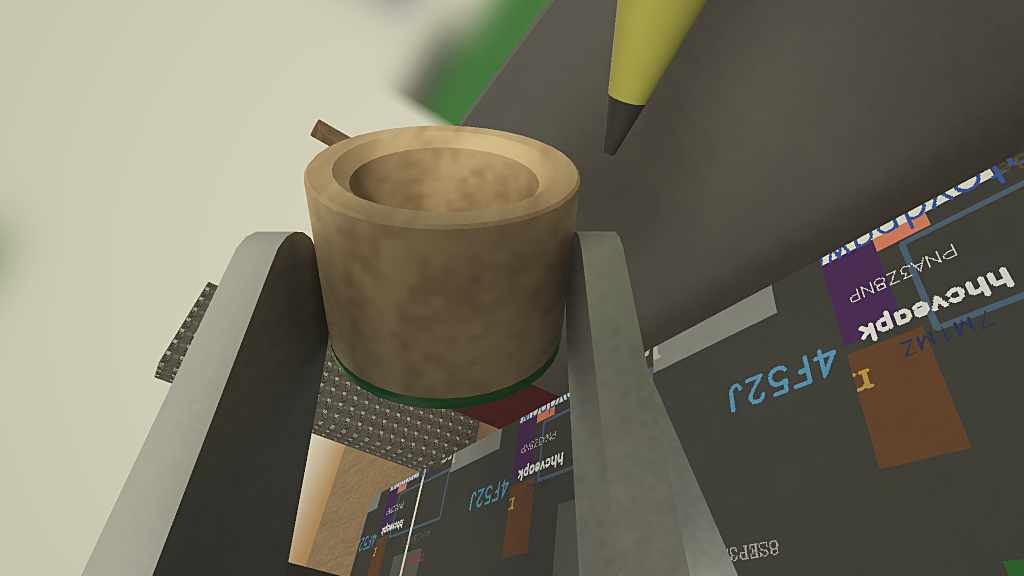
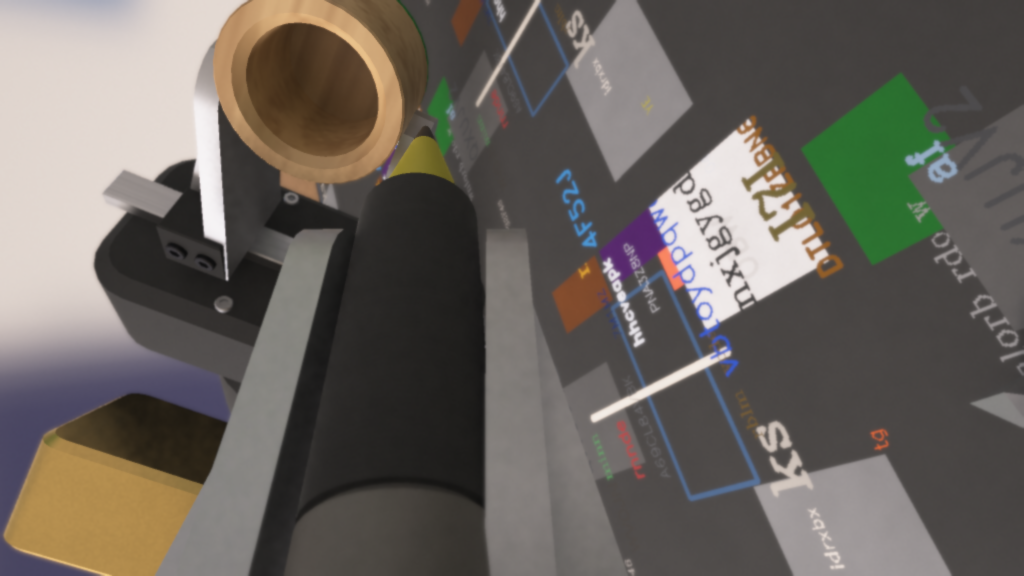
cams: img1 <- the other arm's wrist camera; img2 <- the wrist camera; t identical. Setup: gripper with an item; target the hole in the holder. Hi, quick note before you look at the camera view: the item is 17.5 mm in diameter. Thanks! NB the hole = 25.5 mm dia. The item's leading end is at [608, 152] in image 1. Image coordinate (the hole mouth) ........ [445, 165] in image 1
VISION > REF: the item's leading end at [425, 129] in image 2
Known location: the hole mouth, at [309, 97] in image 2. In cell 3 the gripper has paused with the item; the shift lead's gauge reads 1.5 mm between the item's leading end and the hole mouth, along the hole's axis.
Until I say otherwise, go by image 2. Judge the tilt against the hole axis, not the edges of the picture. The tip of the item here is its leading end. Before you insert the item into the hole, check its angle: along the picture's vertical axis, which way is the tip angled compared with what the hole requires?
Up
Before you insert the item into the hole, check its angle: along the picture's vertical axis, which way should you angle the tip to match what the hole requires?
Down
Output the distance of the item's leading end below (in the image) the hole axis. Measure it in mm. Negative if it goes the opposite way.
+5
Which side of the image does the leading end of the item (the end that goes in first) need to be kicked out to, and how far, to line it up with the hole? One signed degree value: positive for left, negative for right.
-8°
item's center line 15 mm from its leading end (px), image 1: [646, 40]
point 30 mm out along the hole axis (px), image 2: [238, 159]
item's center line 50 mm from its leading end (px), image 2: [413, 311]
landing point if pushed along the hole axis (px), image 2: [427, 127]
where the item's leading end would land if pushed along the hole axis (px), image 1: [607, 162]
